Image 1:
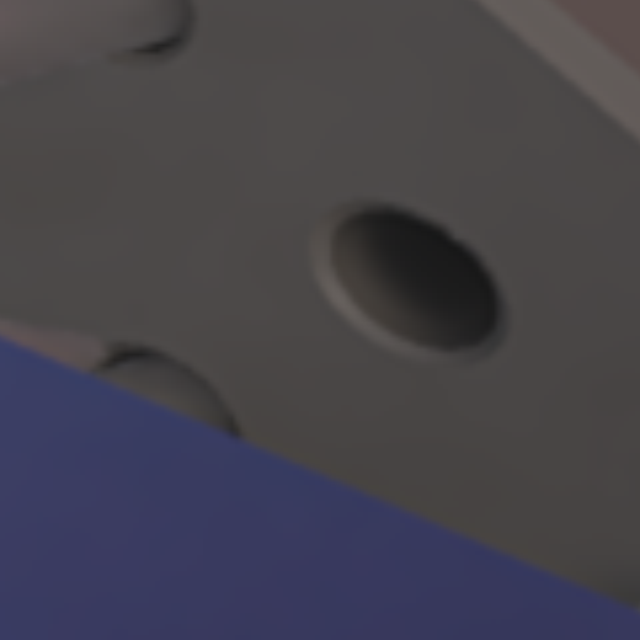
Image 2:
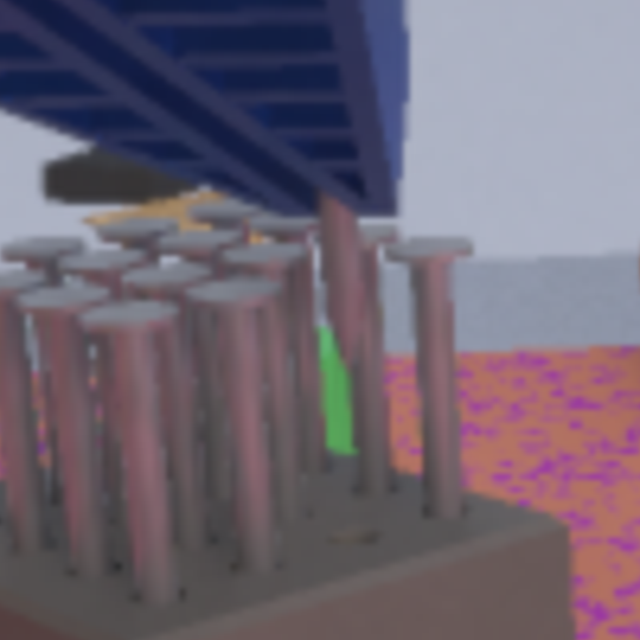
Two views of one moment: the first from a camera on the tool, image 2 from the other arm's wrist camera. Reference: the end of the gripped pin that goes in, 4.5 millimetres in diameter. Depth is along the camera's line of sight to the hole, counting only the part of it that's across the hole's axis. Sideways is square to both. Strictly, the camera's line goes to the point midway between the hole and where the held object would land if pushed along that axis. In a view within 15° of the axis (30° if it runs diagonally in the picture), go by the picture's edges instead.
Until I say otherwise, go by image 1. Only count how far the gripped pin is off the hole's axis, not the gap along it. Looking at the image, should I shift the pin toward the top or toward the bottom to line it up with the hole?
Shift it toward the bottom of the image.
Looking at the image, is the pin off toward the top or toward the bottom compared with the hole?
It's off toward the top of the image.
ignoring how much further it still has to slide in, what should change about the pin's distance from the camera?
make it closer
